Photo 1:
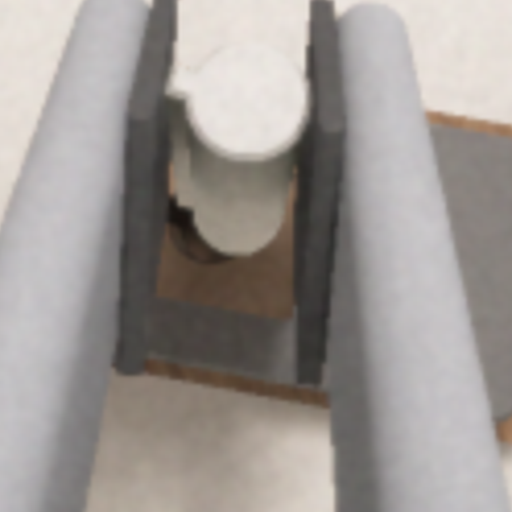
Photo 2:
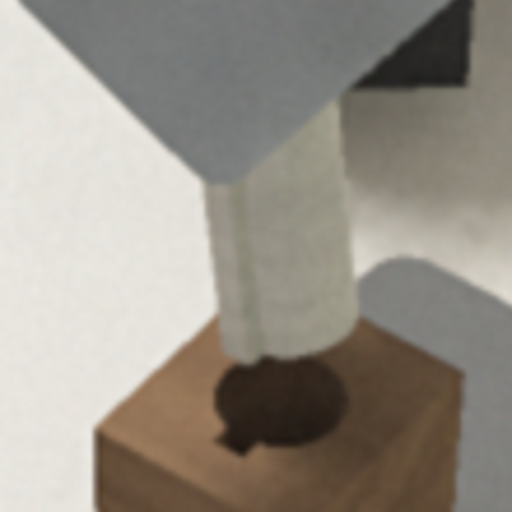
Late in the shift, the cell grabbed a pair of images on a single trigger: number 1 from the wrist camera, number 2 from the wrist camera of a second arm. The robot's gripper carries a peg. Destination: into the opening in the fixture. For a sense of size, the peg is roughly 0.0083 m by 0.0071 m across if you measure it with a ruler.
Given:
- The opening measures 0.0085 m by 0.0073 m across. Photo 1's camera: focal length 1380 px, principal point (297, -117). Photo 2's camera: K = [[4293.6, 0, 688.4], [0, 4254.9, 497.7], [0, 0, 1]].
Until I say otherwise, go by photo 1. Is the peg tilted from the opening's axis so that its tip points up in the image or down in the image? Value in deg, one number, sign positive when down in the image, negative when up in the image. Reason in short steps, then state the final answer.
Tip at (238, 209)
30 mm back along its center line: (247, 113)
If it were straight, that would be at (218, 189)
The difference has a component of 76.3 px up in the image
At about 17.42 px/mm, that's 76.3 / 17.42 = 4.4 mm
Its tail end leans asin(4.4 / 30) = 8° that way, so its tip points down in the image
Answer: 8

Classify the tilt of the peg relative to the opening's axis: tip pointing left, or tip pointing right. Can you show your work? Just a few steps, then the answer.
Tip at (238, 209)
30 mm back along its center line: (247, 113)
If it were straight, that would be at (218, 189)
The difference has a component of 28.1 px right
At about 17.16 px/mm, that's 28.1 / 17.16 = 1.6 mm
Its tail end leans asin(1.6 / 30) = 3° that way, so its tip points left
Answer: left

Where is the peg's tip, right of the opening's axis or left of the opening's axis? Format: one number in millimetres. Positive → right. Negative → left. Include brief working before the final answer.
Tip at (238, 209), opening at (210, 217)
Gap along the axis ≈ 3.8 mm
Pushed straight in, it lands at (240, 211)
Its miss has a component of 29.6 px right
Scale that way ≈ 12.3 px/mm
Offset = 29.6 / 12.3 = 2.4 mm
Answer: 2.4

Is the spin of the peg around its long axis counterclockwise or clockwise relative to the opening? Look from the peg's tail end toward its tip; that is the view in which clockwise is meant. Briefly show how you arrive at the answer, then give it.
Across its tip, its midline runs from (187, 196) to (289, 222)
Matched to the opening, that would run from (187, 199) to (290, 218)
So it's rolled about 4° clockwise
Answer: clockwise
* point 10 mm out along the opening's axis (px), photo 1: (202, 213)
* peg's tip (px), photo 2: (293, 319)
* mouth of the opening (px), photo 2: (280, 399)
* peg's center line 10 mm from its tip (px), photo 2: (277, 174)
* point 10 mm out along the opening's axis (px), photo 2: (284, 270)
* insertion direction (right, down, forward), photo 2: [-0.09, 0.67, 0.74]
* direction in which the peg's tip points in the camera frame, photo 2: [0.02, 0.75, 0.66]
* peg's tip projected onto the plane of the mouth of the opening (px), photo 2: (291, 368)
